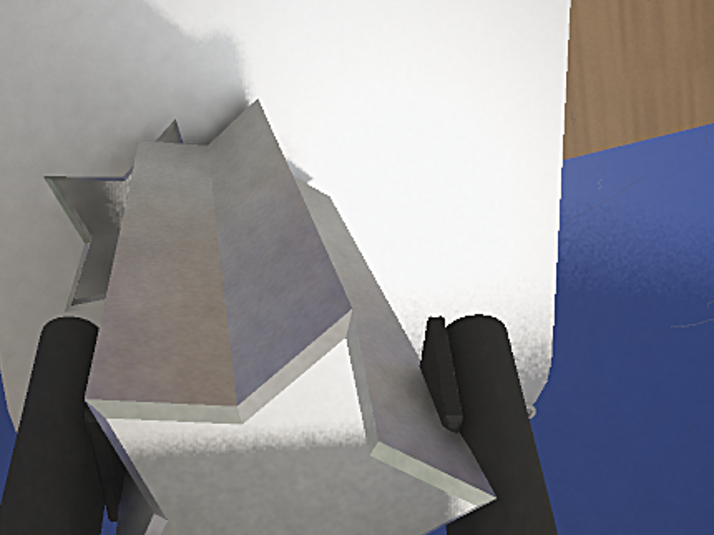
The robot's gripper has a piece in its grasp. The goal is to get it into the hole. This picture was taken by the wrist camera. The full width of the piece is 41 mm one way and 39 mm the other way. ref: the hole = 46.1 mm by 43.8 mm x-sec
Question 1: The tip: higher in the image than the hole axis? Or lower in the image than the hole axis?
higher
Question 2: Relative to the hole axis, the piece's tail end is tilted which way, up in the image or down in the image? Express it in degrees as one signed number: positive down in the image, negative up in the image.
3.1
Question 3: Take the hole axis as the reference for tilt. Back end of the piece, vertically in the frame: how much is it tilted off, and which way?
3.1°, down
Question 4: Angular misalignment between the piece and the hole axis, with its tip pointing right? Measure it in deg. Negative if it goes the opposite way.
-0.1
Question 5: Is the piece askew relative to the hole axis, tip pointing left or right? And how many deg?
left, 0.1 deg
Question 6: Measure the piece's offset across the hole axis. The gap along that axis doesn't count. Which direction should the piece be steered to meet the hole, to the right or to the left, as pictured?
It should be steered to the left.
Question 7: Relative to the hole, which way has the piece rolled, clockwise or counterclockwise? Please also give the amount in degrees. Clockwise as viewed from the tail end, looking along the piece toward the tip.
clockwise, 3.2 deg
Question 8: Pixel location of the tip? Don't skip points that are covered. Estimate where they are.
(226, 197)
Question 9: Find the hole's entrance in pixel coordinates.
(150, 237)
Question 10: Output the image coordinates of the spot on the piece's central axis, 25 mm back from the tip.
(232, 233)
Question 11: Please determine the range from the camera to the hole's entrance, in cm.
20.4 cm
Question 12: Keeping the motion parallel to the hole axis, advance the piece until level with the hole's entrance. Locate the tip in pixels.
(225, 191)
